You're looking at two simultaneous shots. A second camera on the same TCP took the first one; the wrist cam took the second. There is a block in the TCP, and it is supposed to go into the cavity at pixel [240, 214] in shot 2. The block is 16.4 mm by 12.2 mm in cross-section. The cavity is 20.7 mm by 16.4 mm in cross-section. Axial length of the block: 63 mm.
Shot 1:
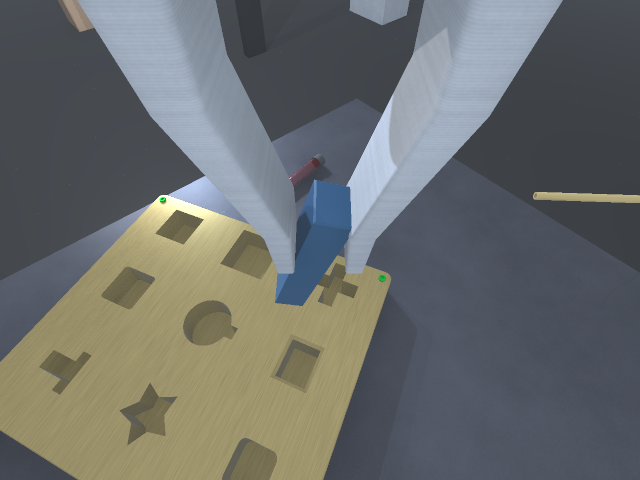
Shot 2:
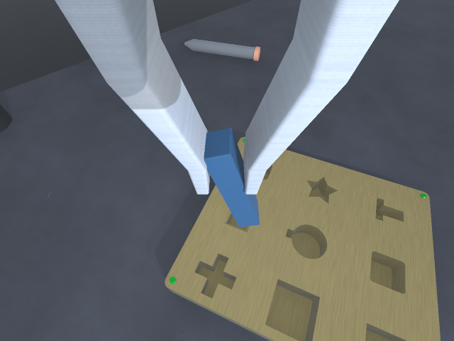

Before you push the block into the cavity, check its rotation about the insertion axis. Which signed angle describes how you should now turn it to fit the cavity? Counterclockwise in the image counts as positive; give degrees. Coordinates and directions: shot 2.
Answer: -23.0°
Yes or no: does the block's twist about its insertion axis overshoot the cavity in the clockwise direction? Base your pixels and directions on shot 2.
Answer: No
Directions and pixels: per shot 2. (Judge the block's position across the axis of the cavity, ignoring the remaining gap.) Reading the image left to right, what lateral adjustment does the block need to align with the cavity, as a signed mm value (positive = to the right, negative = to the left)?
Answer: -5.6 mm
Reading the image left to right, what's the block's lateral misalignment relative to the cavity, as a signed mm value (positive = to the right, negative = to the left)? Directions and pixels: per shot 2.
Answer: +5.6 mm
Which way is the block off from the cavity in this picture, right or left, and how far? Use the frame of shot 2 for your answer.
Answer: Right, 5.6 mm
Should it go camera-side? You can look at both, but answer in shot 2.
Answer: No.
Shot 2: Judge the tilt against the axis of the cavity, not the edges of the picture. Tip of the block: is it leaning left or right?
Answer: Right.
